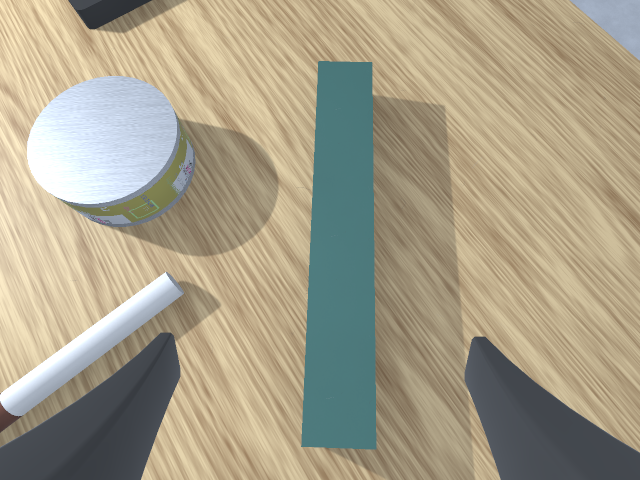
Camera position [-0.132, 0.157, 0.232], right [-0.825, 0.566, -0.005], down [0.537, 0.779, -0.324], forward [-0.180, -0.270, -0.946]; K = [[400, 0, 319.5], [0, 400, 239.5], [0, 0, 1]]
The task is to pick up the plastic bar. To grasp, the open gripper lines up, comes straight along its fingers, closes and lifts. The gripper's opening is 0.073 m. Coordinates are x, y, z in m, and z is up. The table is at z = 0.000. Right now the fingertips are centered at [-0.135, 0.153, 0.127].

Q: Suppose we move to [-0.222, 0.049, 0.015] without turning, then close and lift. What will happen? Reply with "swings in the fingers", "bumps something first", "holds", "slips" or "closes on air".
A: holds

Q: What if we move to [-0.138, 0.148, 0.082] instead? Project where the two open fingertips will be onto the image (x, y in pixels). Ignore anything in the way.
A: [220, 342] and [421, 344]

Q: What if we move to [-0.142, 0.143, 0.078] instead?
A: [226, 325] and [418, 328]
